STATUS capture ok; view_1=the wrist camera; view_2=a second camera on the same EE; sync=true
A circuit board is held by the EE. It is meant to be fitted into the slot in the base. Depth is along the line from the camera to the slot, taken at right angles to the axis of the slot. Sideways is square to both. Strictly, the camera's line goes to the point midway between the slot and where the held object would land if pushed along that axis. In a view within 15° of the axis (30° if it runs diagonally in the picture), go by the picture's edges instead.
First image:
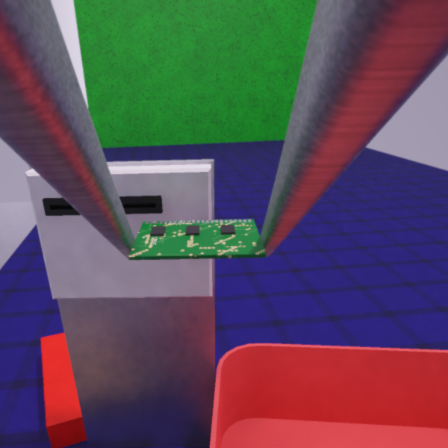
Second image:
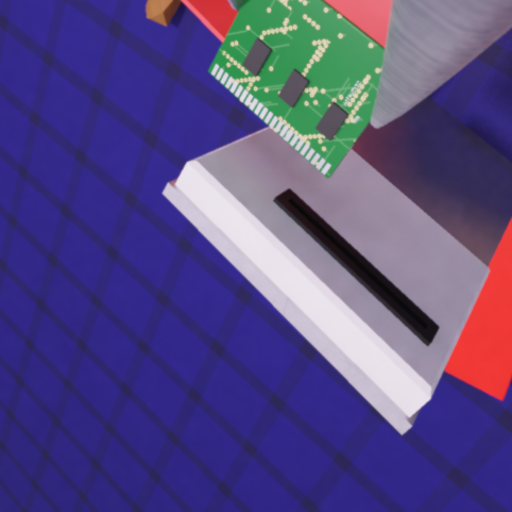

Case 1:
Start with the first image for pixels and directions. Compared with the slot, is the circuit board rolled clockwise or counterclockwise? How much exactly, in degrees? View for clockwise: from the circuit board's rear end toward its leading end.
0°

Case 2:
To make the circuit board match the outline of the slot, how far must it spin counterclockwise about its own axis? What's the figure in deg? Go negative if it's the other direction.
0

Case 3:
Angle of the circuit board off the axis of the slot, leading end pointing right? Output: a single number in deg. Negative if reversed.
0

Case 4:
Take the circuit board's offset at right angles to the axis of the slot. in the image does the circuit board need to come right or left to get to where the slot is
left

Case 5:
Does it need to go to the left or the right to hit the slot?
left

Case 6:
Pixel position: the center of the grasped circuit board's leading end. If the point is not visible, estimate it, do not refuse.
(198, 221)

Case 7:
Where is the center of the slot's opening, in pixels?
(102, 206)

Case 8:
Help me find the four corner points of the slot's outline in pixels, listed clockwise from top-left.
(49, 204), (155, 202), (155, 207), (50, 209)

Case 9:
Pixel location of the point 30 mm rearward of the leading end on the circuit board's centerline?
(197, 247)

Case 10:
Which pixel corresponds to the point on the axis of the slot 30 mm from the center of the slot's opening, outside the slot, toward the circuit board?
(85, 227)

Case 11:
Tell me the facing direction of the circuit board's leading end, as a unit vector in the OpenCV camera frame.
[0.02, -0.46, 0.89]

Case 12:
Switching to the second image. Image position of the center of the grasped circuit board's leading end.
(266, 122)

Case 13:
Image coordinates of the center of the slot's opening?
(355, 260)

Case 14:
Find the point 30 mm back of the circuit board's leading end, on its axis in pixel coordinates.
(318, 38)

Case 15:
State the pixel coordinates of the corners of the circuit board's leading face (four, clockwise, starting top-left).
(208, 72), (212, 71), (329, 176), (326, 178)

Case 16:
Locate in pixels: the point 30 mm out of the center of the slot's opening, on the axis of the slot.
(419, 183)

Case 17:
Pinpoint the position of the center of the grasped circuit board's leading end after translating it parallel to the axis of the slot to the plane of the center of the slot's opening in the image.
(250, 149)

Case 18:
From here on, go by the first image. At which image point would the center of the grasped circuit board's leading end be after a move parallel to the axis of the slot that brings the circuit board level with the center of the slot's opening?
(198, 214)

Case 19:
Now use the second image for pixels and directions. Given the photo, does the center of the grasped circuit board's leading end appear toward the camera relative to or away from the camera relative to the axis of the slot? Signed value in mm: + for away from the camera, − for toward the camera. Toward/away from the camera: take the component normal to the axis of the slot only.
13.8

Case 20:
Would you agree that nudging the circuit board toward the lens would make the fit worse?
No
